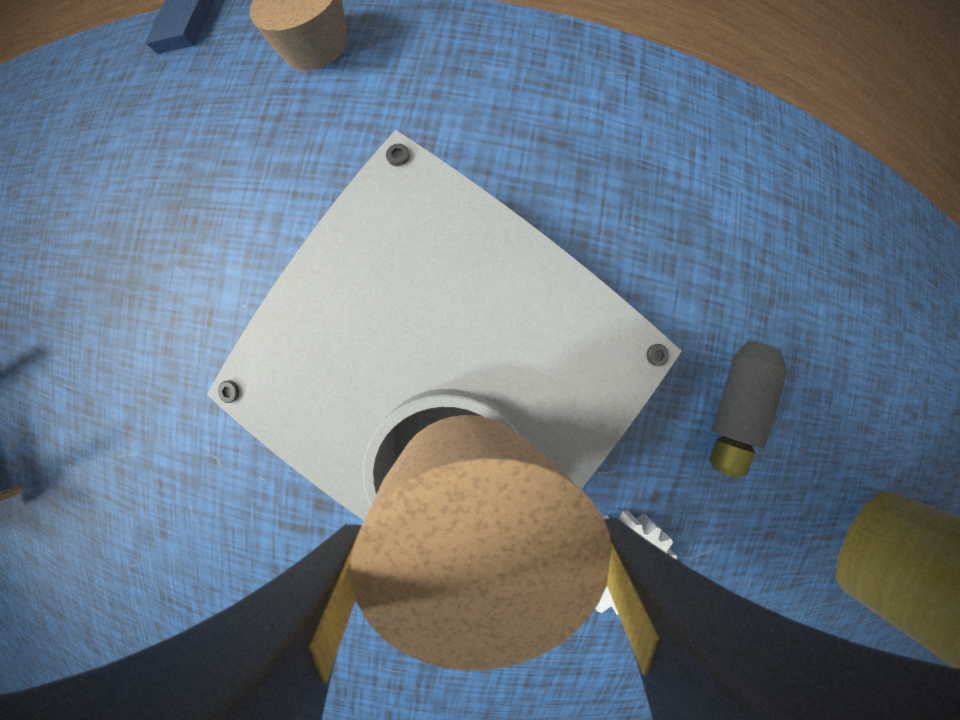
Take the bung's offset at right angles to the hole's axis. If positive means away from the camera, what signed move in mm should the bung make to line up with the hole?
+2.8 mm
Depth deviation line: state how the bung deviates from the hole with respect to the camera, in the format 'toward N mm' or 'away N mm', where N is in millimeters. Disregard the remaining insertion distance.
toward 2.8 mm
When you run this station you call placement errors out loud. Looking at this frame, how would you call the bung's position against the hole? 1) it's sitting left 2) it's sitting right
2
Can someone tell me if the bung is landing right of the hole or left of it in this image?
It's landing right of it.
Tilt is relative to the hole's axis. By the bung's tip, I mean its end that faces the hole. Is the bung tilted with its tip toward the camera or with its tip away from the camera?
It's tilted 3° with its tip toward the camera.
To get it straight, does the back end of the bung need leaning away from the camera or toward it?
Toward the camera
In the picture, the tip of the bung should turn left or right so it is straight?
right
